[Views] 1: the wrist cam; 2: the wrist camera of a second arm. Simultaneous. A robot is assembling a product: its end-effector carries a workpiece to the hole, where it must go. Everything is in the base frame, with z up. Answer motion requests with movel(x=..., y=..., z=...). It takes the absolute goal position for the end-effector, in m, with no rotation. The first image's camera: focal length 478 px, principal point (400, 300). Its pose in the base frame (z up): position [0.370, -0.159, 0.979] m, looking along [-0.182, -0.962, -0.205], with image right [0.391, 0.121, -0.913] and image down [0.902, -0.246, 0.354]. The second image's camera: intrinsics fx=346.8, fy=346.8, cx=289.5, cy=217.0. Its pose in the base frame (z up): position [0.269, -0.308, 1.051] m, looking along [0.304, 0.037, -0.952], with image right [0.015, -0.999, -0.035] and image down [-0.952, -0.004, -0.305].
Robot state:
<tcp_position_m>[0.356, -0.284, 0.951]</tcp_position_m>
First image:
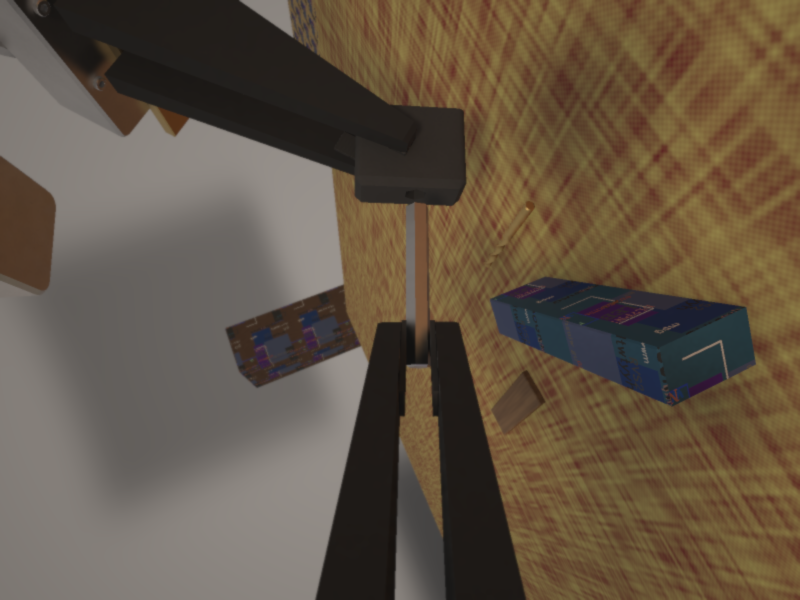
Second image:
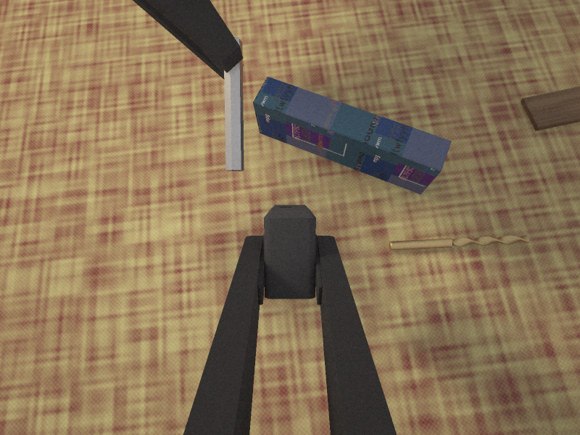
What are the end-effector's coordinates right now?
[0.356, -0.284, 0.951]
